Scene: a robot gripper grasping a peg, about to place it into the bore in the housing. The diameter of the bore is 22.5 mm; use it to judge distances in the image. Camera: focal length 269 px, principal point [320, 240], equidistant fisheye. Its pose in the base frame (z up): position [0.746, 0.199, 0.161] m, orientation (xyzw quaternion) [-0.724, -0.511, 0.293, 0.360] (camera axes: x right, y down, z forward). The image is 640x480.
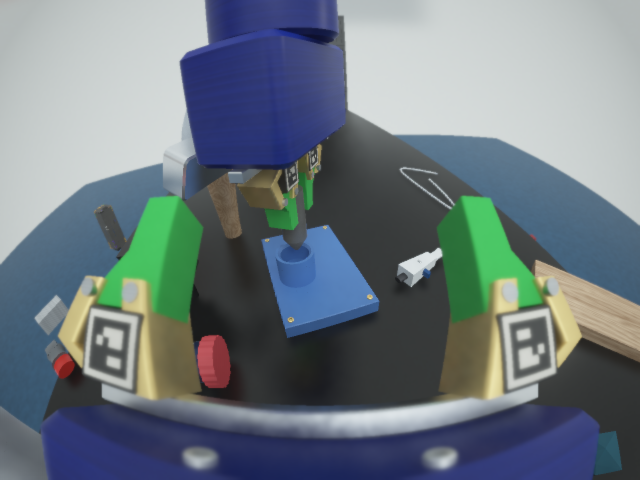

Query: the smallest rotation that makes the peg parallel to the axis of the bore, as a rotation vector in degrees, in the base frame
[0, 0, 0]
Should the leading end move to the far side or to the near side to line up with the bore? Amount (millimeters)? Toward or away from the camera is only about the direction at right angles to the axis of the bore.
Near side, 1 mm
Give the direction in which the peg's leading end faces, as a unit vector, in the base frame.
[0.00, 0.00, -1.00]
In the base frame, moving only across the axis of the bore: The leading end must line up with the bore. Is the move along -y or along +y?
-y
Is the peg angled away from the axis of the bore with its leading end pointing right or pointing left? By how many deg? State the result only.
0 deg
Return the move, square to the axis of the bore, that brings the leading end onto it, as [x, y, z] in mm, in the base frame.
[0.3, -2.1, 0.0]
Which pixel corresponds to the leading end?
[296, 248]
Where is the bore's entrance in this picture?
[294, 251]
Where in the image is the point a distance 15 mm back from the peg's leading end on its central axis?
[294, 231]
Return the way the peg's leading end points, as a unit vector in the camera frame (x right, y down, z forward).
[0.06, 0.82, 0.57]
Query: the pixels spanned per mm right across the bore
1.3
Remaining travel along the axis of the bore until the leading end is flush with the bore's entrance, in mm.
2 mm
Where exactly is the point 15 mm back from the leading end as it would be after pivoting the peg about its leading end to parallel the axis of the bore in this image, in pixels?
[294, 231]
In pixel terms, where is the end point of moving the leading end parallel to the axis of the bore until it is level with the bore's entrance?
[297, 250]
